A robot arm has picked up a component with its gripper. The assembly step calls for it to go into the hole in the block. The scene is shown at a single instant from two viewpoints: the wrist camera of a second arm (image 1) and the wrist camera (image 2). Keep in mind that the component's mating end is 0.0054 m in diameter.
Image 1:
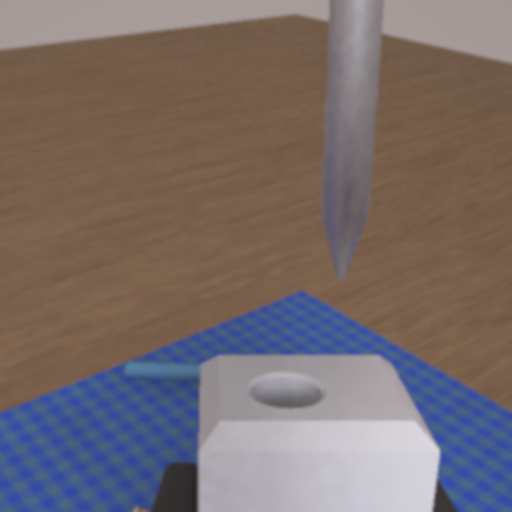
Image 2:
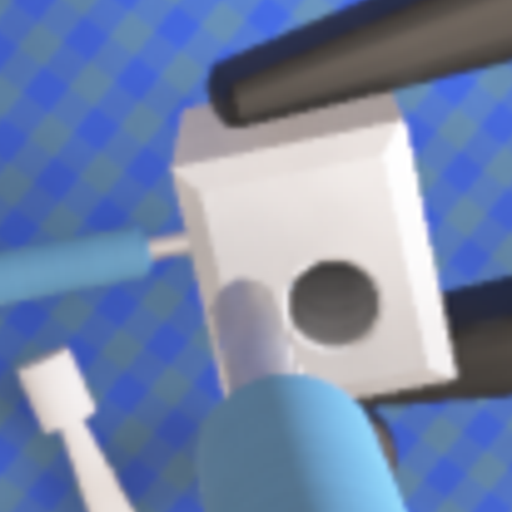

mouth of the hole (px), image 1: [286, 389]
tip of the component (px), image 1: [341, 278]
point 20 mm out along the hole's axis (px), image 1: [293, 219]
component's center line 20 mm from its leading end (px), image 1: [350, 107]
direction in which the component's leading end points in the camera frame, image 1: [0.03, 0.90, 0.44]
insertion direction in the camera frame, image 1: [0.00, 0.93, 0.36]
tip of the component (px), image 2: [237, 282]
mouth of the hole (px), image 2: [333, 304]
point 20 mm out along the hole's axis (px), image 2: [342, 373]
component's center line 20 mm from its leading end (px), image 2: [257, 355]
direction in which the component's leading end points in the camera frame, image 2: [-0.03, -0.22, 0.98]
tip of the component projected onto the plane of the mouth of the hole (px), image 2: [238, 250]
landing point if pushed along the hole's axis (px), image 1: [335, 362]

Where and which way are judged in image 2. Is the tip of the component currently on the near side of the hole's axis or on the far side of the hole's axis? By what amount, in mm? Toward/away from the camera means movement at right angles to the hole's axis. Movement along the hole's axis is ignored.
5.6 mm to the near side

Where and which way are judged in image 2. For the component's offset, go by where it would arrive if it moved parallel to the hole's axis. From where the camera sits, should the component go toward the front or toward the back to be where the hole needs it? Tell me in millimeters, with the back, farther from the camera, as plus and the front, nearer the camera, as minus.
+5.6 mm

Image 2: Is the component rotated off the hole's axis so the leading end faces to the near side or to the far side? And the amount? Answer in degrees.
1° to the near side

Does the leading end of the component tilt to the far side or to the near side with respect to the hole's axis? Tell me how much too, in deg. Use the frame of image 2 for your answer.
1° to the near side

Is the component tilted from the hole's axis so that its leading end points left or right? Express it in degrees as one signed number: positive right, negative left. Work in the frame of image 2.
-5
